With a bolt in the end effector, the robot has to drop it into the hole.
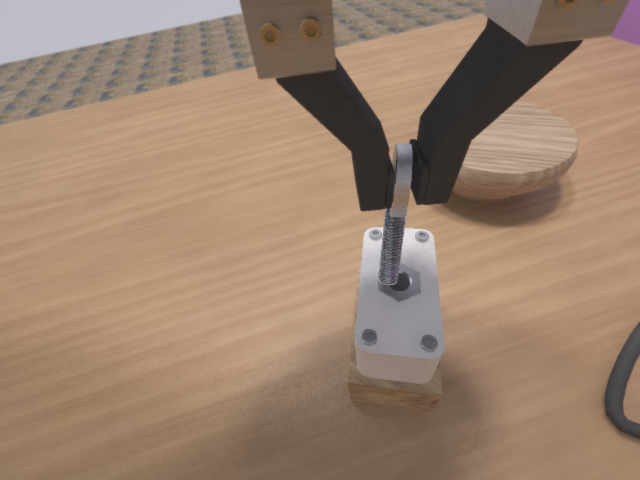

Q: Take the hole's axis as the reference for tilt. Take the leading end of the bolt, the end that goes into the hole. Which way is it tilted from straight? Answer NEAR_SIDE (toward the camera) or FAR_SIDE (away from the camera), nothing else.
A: NEAR_SIDE

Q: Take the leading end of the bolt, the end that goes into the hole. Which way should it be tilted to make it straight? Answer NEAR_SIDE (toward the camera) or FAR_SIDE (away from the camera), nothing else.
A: FAR_SIDE

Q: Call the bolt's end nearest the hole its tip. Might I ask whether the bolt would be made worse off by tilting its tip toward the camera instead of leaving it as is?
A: Yes

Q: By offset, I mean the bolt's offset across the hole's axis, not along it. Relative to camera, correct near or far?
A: Far

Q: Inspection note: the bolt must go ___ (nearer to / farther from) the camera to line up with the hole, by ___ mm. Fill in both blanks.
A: Farther from, 2.8 mm

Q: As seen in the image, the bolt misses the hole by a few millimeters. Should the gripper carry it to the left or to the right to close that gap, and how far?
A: To the right, 4.5 mm
